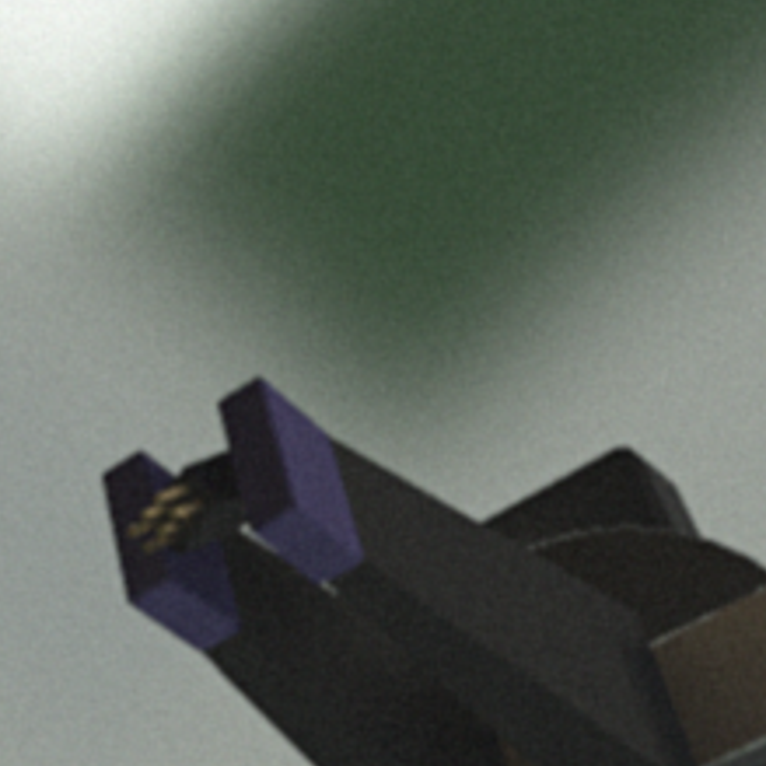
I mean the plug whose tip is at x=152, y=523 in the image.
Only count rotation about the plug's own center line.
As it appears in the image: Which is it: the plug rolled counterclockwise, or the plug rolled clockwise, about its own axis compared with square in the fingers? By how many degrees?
18° counterclockwise

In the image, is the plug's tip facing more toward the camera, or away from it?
toward
